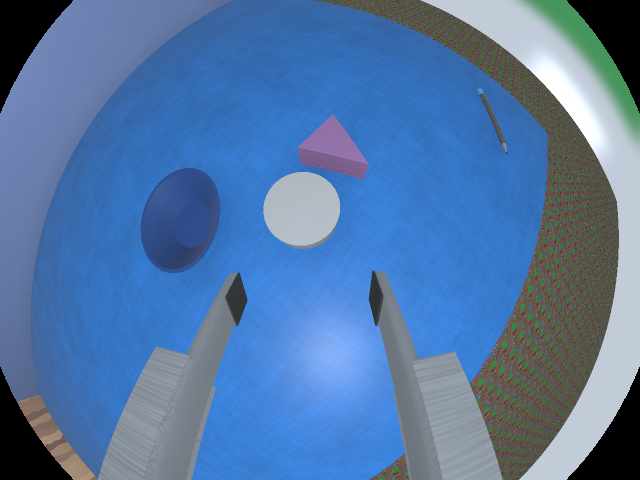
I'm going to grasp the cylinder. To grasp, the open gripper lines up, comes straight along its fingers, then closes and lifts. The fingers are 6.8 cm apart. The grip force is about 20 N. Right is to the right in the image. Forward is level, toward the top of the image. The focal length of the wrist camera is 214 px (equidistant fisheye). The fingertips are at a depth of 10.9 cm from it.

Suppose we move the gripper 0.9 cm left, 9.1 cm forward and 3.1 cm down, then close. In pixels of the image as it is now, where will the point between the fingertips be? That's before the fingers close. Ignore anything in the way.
(299, 159)

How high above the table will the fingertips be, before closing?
4.6 cm

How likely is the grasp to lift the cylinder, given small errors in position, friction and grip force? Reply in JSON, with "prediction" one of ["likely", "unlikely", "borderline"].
{"prediction": "unlikely"}
